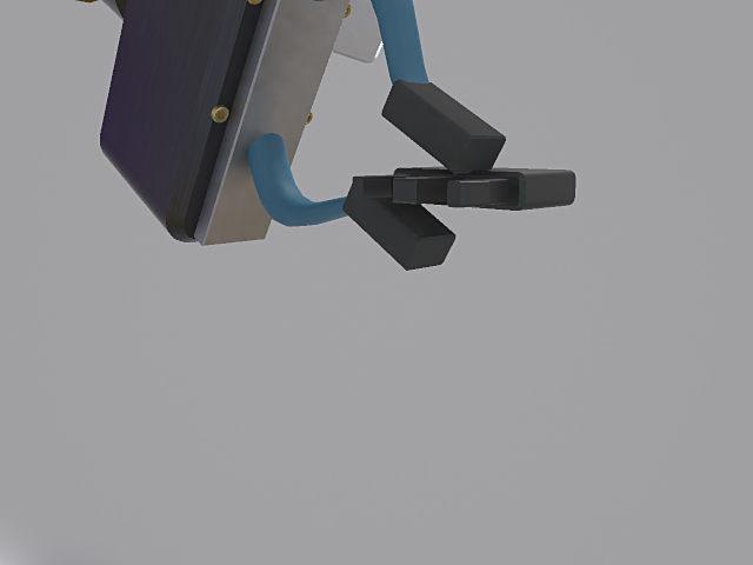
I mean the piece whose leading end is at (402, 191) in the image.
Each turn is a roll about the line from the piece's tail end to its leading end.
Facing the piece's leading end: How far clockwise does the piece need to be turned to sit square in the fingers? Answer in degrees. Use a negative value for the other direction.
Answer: 30
